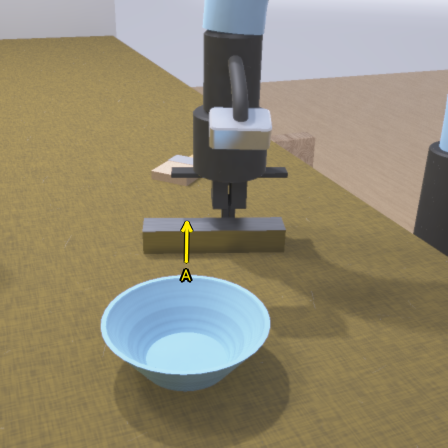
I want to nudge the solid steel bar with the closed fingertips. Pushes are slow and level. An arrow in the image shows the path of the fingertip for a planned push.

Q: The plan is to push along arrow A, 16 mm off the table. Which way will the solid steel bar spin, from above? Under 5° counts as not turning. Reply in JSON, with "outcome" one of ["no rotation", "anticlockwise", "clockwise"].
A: {"outcome": "clockwise"}
